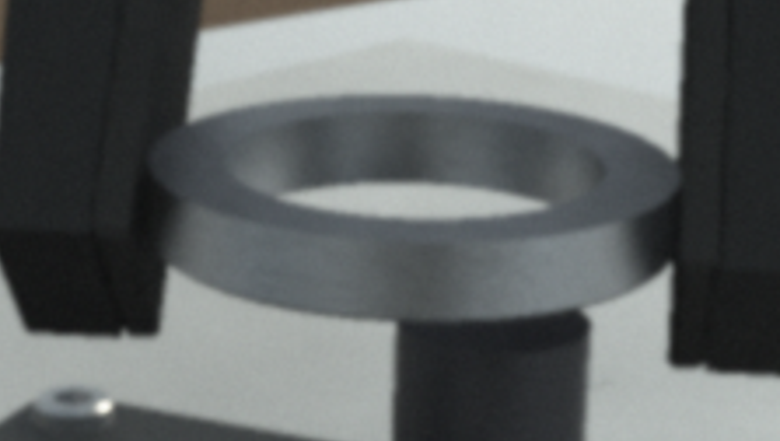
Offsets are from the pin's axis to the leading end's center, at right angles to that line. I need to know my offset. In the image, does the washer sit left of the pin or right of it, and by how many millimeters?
Left of it, 4.7 mm
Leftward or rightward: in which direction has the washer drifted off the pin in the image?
Leftward
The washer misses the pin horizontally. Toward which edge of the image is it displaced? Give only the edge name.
left
